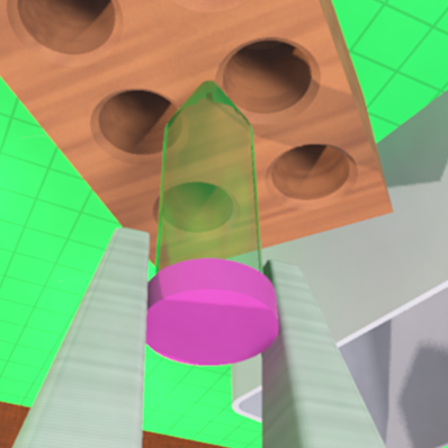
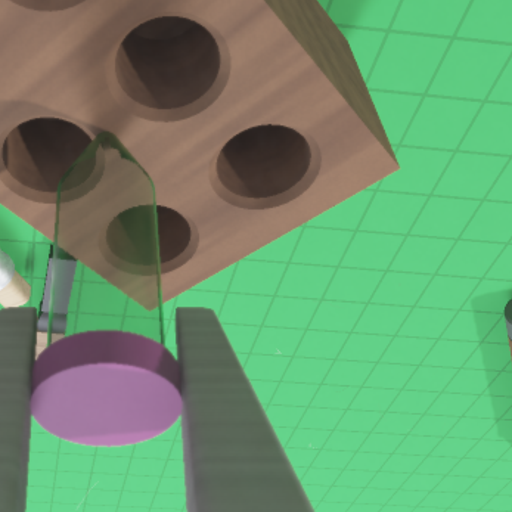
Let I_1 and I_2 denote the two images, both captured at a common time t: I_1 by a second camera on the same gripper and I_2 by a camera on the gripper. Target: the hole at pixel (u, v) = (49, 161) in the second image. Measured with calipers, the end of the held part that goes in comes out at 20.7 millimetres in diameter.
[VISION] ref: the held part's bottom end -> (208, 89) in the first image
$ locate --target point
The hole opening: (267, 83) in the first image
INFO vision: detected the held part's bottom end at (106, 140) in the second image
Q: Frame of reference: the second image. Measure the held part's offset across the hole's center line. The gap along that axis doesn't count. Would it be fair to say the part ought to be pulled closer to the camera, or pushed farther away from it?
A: pushed
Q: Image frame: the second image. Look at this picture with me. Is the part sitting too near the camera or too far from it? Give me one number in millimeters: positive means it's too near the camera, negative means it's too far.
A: +7.0 mm
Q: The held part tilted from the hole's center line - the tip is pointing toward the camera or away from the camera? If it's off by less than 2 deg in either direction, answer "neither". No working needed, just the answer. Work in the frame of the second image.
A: neither
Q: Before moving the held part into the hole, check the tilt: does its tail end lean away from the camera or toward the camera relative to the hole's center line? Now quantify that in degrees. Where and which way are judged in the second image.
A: 0 deg
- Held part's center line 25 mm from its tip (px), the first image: (208, 156)
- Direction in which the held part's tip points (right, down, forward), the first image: [0.00, -0.74, 0.67]
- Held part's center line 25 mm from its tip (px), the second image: (106, 215)
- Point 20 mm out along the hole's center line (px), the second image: (44, 220)
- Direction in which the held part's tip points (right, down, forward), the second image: [0.00, -0.74, 0.67]
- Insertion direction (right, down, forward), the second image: [0.00, -0.74, 0.67]
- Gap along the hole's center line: 0.01 cm
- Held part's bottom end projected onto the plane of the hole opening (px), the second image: (106, 140)
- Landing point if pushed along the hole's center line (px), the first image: (208, 88)
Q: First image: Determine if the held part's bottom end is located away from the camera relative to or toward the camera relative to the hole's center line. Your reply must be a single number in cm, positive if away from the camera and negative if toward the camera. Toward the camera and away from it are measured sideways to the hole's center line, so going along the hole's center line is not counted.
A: +0.05
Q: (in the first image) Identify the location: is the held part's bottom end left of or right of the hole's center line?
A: Left
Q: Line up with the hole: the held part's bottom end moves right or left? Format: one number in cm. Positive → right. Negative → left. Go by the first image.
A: +1.47
